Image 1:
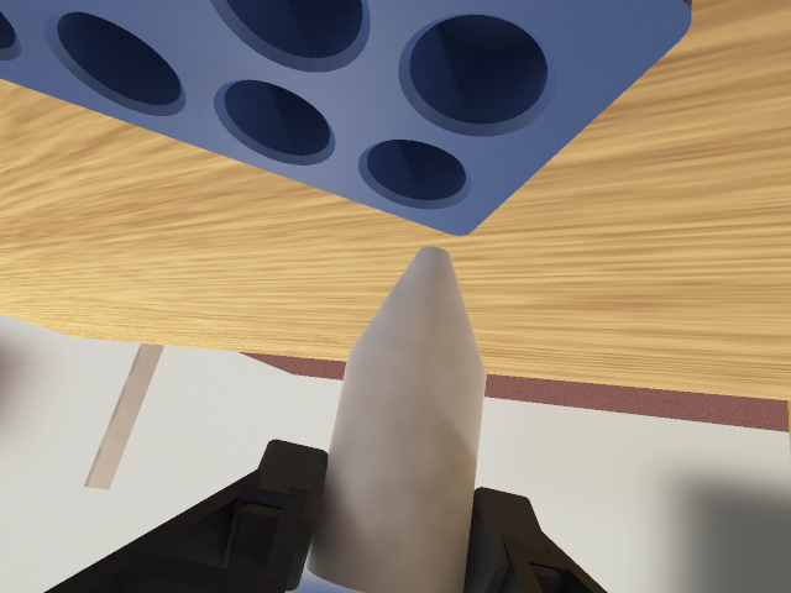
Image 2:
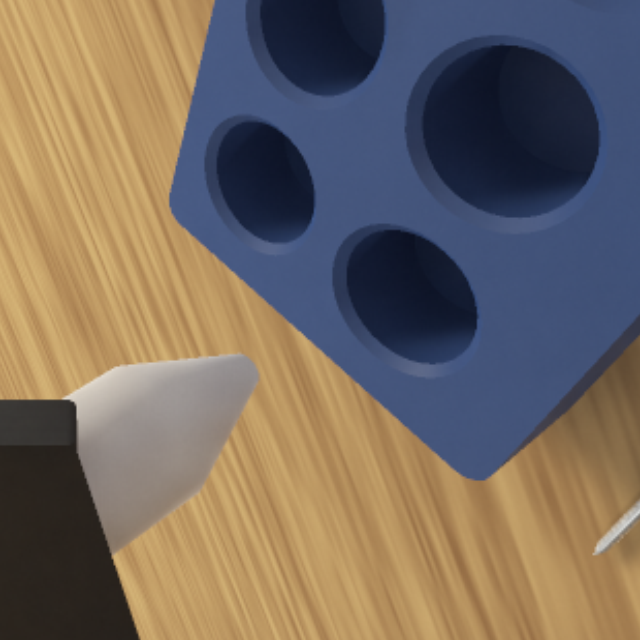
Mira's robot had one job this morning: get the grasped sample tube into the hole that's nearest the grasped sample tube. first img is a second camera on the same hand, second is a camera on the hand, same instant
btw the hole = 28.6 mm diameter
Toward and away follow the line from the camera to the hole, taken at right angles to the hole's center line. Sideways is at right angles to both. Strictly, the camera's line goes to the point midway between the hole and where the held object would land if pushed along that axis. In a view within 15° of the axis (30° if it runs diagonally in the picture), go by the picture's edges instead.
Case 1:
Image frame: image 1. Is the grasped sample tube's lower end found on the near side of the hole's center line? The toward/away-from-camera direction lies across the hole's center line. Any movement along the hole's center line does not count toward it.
no
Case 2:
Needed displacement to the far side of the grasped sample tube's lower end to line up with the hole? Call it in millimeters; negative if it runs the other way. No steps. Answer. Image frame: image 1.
-5
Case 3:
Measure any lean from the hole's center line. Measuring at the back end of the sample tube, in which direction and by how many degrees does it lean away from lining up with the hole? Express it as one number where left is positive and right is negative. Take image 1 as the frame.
-3°
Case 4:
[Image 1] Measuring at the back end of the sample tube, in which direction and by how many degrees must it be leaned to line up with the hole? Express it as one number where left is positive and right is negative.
+3°
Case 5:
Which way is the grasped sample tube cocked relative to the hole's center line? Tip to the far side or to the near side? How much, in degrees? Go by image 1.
0°
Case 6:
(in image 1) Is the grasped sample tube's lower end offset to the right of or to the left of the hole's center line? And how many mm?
1 mm left
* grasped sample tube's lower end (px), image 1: (434, 253)
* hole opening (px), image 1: (474, 83)
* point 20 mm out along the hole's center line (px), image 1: (458, 163)
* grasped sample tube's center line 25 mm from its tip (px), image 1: (414, 381)
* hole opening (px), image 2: (400, 301)
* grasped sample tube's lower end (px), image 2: (246, 369)
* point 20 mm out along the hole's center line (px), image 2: (333, 345)
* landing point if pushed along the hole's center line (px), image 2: (379, 287)
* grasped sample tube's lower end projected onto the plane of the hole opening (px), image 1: (466, 100)
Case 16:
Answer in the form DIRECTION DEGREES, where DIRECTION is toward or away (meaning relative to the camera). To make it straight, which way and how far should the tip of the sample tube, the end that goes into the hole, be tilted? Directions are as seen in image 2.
away 2
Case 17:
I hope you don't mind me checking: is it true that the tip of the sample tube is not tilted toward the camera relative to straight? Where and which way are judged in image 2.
No
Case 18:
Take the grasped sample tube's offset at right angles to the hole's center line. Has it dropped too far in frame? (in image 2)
No
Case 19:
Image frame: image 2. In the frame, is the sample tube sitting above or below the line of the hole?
Above
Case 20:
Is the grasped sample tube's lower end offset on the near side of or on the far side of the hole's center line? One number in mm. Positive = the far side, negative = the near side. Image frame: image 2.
2
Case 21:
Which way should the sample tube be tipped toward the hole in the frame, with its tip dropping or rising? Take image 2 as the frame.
dropping
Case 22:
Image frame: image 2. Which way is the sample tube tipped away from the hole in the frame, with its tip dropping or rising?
rising
